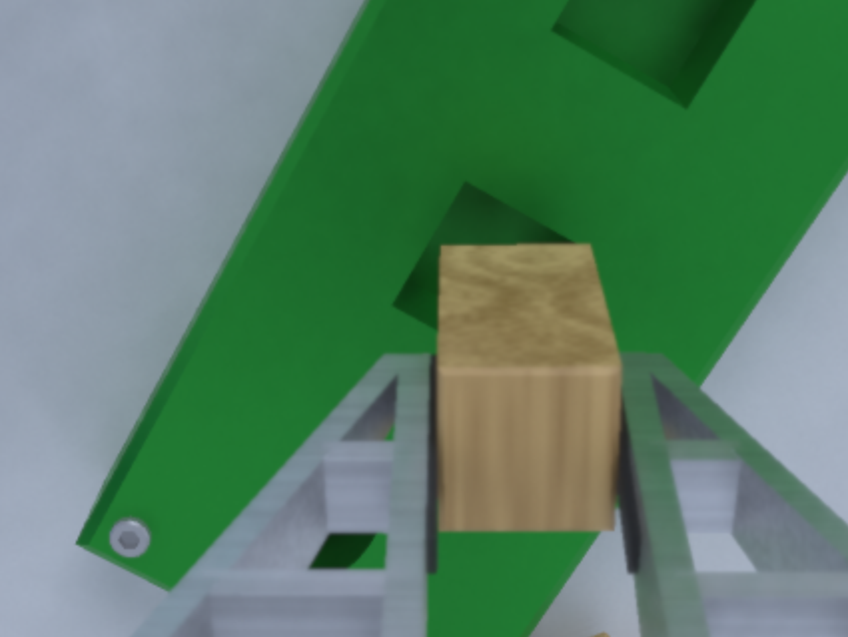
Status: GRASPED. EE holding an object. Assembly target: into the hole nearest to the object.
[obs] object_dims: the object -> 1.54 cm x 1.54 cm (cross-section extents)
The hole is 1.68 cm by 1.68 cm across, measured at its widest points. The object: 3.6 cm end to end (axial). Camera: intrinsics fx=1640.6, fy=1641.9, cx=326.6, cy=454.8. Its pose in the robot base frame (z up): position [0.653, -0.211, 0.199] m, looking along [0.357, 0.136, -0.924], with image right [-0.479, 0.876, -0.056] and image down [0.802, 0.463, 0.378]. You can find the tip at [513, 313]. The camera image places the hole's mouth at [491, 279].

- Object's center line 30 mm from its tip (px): [525, 424]
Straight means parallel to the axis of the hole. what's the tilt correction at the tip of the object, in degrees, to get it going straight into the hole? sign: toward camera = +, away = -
-2°
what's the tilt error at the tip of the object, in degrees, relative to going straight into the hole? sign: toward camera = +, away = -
+2°
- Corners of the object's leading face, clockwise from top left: [445, 249], [584, 247], [580, 376], [446, 377]
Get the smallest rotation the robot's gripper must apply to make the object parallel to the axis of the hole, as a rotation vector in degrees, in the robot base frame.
[0, -2, 0]
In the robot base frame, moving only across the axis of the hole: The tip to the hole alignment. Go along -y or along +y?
-y
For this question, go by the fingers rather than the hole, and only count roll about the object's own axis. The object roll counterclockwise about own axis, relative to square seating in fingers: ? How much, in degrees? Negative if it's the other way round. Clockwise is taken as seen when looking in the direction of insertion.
0
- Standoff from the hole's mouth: 14.8 mm
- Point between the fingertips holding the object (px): [521, 371]
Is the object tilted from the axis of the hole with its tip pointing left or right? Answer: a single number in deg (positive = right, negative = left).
1
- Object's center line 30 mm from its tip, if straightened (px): [530, 414]
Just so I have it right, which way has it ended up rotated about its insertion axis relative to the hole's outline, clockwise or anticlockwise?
Anticlockwise
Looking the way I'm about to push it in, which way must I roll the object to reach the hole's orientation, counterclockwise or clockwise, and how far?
Clockwise, 30°.
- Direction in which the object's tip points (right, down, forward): [0.07, -0.41, 0.91]
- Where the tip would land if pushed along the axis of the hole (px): [507, 275]
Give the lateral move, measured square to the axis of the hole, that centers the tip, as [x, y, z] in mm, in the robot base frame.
[1.3, -1.4, 0.0]
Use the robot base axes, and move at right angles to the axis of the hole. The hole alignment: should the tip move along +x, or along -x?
+x
